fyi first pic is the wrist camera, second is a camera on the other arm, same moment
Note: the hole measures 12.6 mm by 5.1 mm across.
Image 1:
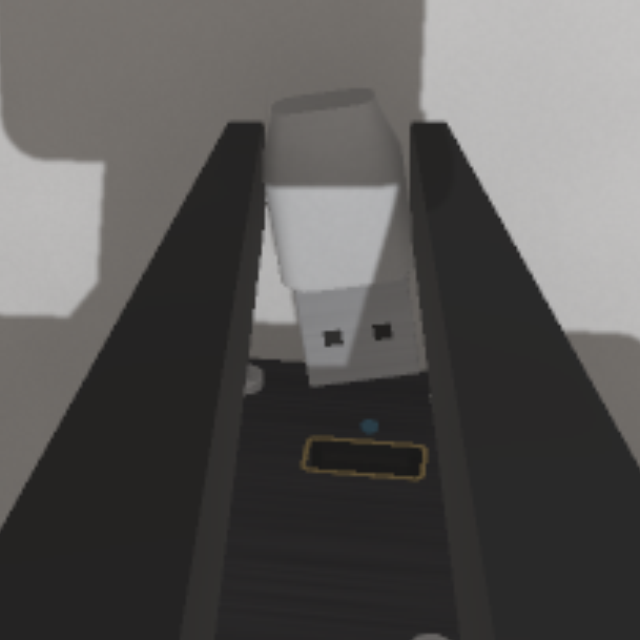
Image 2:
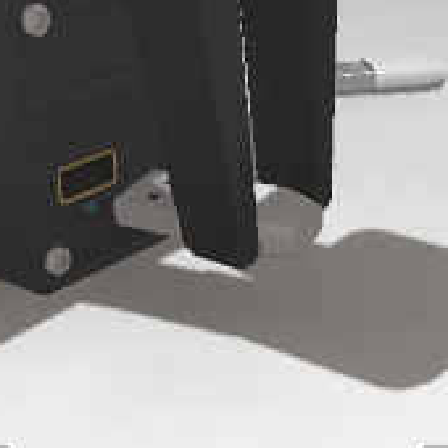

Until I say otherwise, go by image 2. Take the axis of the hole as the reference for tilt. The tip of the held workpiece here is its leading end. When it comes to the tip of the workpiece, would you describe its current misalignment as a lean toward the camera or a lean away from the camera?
Toward
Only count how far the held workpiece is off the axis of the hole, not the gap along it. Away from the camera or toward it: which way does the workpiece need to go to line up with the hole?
toward
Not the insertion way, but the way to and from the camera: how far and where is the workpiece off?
0.8 mm too far from the camera
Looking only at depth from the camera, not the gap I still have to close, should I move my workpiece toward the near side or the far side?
Toward the near side.
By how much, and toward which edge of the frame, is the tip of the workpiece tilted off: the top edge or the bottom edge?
4° toward the bottom edge
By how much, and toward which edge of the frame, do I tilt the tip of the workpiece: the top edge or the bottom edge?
4° toward the top edge
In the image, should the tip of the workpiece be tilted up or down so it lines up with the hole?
up
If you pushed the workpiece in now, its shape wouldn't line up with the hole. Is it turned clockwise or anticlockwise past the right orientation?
It's turned anticlockwise past it.
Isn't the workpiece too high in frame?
No
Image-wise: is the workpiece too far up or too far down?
Too far down
